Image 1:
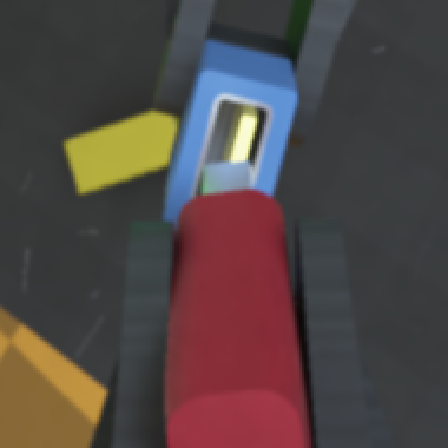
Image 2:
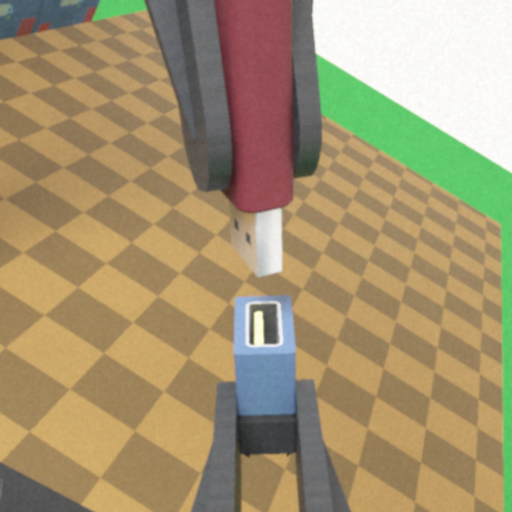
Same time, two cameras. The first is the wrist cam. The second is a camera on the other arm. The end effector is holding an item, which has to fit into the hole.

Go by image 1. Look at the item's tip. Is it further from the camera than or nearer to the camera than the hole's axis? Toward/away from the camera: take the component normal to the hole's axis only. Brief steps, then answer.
Image 1: leading end at (234, 220), hole at (229, 161)
Image 2: leading end at (256, 258), hole at (263, 323)
Let g be the gap along the axis, d the offset away from image 1's camera, and s the offset to the right in image 1
s ≈ 0.3 mm
In image 1 it looks 5.7 mm out along the axis: 0.3 g + 0.95 d = 5.7
In image 2 it looks 10.9 mm out along the axis: 0.82 g + 0.55 d - 0.15 s = 10.9
Solving: g = 11.8 mm, d = 2.3 mm
Answer: further
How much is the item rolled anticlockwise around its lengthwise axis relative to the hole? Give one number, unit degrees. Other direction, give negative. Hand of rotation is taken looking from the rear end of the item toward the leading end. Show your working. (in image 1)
Across its leading end, its midline runs from (211, 223) to (257, 217)
Matched to the hole, that would run from (212, 215) to (257, 226)
So it's rolled about 22° anticlockwise
Answer: 22
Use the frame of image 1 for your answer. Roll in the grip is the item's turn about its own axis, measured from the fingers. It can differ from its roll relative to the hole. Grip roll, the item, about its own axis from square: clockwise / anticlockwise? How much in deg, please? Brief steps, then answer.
Across its leading end, its midline runs from (211, 223) to (257, 217)
Square in the fingers, that would run from (211, 221) to (258, 220)
So it's rolled about 6° anticlockwise
Answer: 6° anticlockwise
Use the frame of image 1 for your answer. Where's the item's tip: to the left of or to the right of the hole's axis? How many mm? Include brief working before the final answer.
Leading end at (234, 220), hole at (229, 161)
Gap along the axis ≈ 11.8 mm
Pushed straight in, it lands at (233, 181)
Its miss has a component of 3.3 px to the right
Scale that way ≈ 9.71 px/mm
Offset = 3.3 / 9.71 = 0.3 mm
Answer: 0.3 mm right
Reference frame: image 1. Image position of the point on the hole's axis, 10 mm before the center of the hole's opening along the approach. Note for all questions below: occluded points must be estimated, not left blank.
(230, 192)
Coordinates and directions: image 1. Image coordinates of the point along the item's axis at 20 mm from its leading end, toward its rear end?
(237, 301)
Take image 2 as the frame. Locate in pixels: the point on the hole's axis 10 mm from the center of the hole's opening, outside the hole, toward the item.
(262, 274)
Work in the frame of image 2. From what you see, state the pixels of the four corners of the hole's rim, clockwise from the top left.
(248, 304), (277, 303), (280, 344), (248, 345)
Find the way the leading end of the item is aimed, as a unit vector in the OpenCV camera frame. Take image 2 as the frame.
[0.04, 0.85, 0.52]
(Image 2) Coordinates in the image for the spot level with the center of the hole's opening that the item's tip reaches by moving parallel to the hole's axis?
(258, 317)
